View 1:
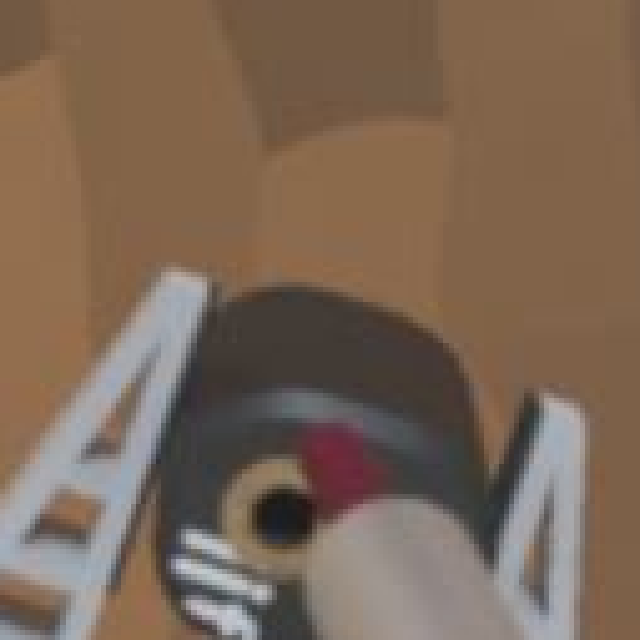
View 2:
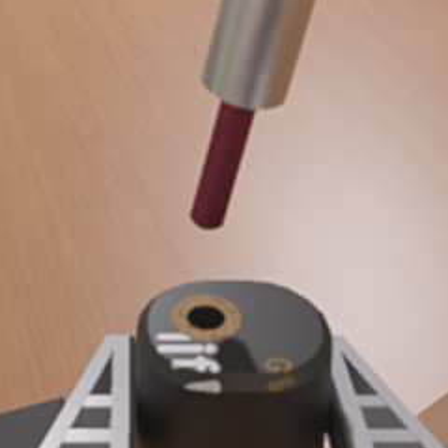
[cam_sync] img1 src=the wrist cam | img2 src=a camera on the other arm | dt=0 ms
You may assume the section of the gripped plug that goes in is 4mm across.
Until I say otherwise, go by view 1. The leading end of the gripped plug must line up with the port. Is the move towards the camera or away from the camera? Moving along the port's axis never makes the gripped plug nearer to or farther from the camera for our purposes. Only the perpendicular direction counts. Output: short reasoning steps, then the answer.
View 1: tip at (327, 449), port at (284, 518)
View 2: tip at (205, 223), port at (205, 317)
Let g be the gap along the axis, d the offset away from view 1's camera, and s the offset to the right in view 1
s ≈ 2.6 mm
In view 1 it looks -4.0 mm out along the axis: 0.33 g + 0.94 d - 0.02 s = -4.0
In view 2 it looks 10.3 mm out along the axis: 0.77 g - 0.58 d + 0.26 s = 10.3
Solving: g = 7.4 mm, d = -6.8 mm
=> Away
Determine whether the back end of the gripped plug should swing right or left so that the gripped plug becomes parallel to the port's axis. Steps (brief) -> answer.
Tip at (327, 449)
20 mm back along its center line: (399, 596)
If it were straight, that would be at (331, 568)
The difference has a component of 68.2 px right
At about 19.16 px/mm, that's 68.2 / 19.16 = 3.6 mm
Its back end leans asin(3.6 / 20) = 10° that way, so its tip points left
=> Left
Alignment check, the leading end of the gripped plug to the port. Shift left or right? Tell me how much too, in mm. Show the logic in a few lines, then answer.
Tip at (327, 449), port at (284, 518)
Gap along the axis ≈ 7.4 mm
Pushed straight in, it lands at (326, 411)
Its miss has a component of 43.3 px right
Scale that way ≈ 16.36 px/mm
Offset = 43.3 / 16.36 = 2.6 mm
=> Left, 2.6 mm
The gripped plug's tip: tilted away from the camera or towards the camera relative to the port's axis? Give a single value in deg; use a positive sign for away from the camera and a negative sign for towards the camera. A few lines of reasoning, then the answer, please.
Tip at (327, 449)
20 mm back along its center line: (399, 596)
If it were straight, that would be at (331, 568)
The difference has a component of 31.5 px away from the camera
At about 18.31 px/mm, that's 31.5 / 18.31 = 1.7 mm
Its back end leans asin(1.7 / 20) = 5° that way, so its tip points towards the camera
=> -5
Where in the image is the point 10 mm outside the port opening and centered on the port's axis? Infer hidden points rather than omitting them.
(283, 575)
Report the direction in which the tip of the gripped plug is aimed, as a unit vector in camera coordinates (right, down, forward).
[-0.17, -0.24, 0.96]
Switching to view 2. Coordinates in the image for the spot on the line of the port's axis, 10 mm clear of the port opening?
(208, 242)
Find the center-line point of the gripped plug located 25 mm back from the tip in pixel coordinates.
(259, 28)
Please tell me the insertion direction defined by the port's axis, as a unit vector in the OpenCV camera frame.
[0.00, 0.91, 0.42]
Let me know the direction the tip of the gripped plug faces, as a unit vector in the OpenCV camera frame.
[-0.20, 0.88, 0.43]
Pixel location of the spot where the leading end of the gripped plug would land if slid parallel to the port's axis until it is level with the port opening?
(203, 276)
